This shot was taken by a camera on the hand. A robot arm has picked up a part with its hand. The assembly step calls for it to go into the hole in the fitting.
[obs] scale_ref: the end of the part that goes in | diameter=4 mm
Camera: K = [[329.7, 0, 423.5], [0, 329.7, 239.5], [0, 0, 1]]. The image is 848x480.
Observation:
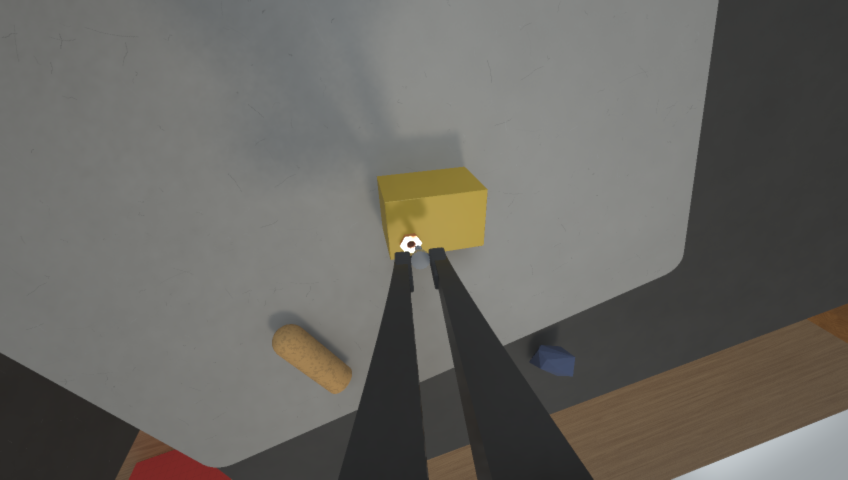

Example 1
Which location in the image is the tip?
[418, 248]
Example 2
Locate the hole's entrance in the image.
[411, 244]
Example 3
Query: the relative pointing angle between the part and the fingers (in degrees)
10.7°
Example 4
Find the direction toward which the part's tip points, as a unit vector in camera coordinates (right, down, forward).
[-0.08, -0.29, 0.95]
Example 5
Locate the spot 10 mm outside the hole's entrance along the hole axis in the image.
[414, 254]
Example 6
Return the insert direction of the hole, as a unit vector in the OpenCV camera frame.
[-0.22, -0.51, 0.83]
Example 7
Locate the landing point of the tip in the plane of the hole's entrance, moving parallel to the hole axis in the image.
[415, 242]
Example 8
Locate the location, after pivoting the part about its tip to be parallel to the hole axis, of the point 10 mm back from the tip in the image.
[422, 258]
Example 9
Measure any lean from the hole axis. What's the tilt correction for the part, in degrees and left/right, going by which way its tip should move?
3.6° left
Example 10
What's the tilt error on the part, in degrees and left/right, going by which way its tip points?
3.6° right
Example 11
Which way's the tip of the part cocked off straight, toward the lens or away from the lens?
Away
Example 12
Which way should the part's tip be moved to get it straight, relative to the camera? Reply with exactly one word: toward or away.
toward
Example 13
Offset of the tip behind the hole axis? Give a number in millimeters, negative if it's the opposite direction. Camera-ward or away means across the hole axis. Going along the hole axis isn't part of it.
0
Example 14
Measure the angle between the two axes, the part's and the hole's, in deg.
16.5°
